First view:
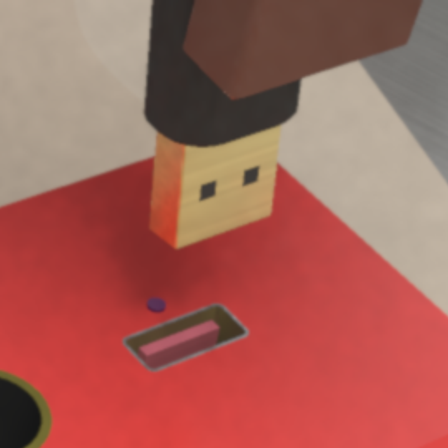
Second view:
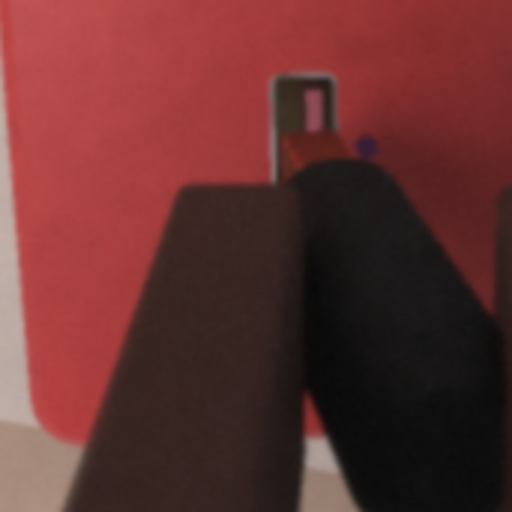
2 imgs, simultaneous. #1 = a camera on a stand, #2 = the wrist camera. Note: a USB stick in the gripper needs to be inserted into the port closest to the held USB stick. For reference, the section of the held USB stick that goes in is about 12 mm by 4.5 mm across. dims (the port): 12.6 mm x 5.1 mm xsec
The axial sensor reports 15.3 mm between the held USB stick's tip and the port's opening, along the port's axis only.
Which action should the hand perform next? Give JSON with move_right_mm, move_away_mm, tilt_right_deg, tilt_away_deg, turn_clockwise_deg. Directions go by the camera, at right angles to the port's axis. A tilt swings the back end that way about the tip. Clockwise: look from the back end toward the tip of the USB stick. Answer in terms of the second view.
{"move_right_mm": 0.2, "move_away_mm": 0.2, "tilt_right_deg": -8, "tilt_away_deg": -1, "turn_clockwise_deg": 0}
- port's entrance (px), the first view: [186, 337]
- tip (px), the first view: [210, 223]
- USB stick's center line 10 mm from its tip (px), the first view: [219, 133]
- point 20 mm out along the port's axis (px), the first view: [218, 183]
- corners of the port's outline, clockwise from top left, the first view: [122, 340], [219, 304], [248, 333], [151, 371]
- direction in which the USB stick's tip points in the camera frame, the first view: [-0.03, 0.77, 0.64]
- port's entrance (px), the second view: [304, 147]
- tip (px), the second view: [309, 202]
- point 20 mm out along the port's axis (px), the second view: [314, 224]
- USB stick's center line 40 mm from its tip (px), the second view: [427, 418]
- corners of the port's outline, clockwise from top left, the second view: [273, 77], [333, 76], [334, 214], [276, 215]
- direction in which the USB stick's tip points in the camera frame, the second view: [-0.22, -0.37, 0.90]
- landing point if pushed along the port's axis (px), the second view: [302, 145]
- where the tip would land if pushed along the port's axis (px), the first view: [185, 338]

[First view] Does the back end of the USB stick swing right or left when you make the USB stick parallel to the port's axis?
right
